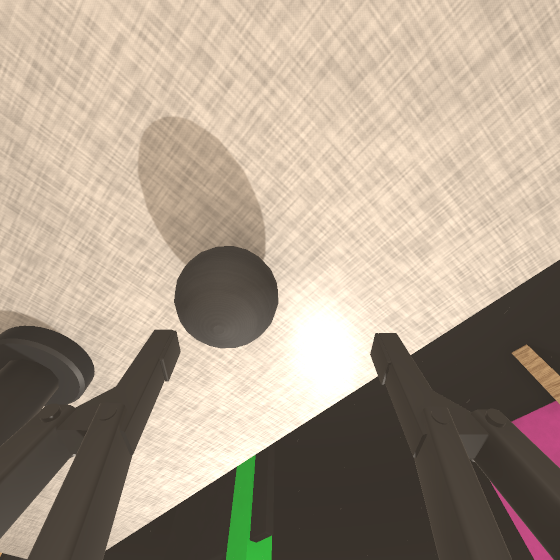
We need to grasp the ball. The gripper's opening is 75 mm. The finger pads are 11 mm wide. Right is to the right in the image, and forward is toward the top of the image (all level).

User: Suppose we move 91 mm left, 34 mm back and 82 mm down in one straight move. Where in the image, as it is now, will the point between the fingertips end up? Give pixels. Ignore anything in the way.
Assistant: (145, 297)

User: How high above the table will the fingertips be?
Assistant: 39 mm

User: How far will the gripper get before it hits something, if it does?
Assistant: About 84 mm
